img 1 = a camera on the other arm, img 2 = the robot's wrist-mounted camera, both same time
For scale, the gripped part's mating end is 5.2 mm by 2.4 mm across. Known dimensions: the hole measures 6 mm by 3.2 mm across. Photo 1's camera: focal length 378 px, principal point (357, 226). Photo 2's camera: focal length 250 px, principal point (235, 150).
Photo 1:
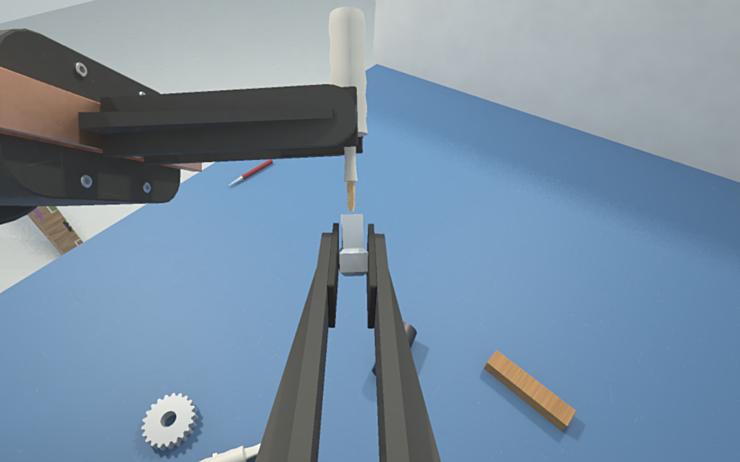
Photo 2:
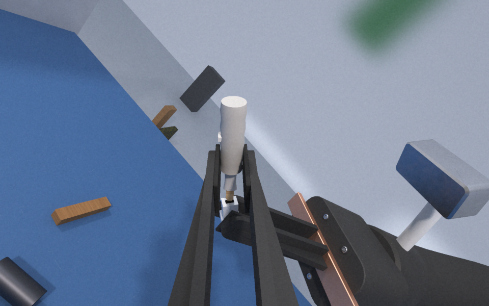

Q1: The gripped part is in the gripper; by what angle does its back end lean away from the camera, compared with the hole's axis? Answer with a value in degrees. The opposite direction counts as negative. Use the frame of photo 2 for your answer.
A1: 1
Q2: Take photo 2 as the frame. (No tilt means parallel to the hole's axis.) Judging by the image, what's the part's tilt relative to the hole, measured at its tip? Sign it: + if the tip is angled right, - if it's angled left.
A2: -2°
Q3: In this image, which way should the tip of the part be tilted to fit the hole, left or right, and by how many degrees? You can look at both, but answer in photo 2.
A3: Right, 2 degrees
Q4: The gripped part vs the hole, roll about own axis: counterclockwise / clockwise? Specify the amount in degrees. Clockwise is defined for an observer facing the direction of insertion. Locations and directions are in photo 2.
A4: Hard to tell from this view: probably between 27° clockwise and 5° counterclockwise. I'd look again from closer, or from another side.
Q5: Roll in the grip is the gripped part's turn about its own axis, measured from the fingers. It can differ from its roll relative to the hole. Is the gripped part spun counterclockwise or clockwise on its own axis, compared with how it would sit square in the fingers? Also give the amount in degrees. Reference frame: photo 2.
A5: Hard to tell from this view: somewhere between 20° clockwise and 12° counterclockwise. I'd look again from closer, or from another side.
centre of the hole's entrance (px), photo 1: (351, 214)
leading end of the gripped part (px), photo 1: (351, 211)
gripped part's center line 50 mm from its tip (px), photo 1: (348, 82)
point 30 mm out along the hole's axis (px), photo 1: (349, 138)
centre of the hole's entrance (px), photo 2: (229, 201)
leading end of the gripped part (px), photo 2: (229, 200)
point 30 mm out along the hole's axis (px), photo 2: (229, 169)
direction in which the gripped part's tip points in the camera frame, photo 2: [-0.05, 0.80, 0.60]
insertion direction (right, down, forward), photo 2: [0.00, 0.79, 0.61]
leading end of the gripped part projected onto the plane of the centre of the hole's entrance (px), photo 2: (229, 201)
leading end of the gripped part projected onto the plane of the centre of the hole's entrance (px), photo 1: (351, 214)
